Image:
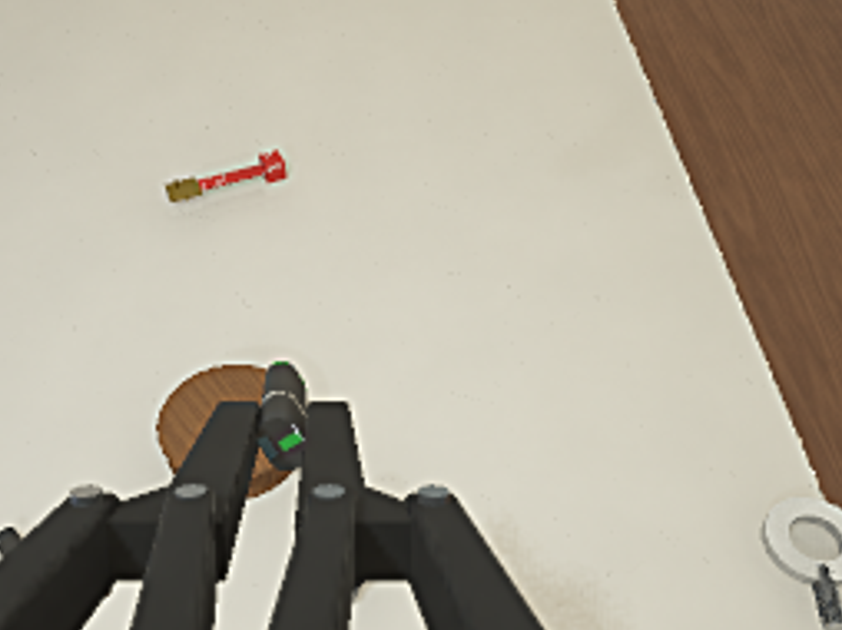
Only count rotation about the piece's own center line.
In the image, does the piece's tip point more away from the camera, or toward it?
Away
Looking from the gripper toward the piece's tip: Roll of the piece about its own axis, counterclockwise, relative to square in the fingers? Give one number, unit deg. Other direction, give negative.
30
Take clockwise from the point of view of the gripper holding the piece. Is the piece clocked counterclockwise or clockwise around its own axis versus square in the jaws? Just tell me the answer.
Counterclockwise
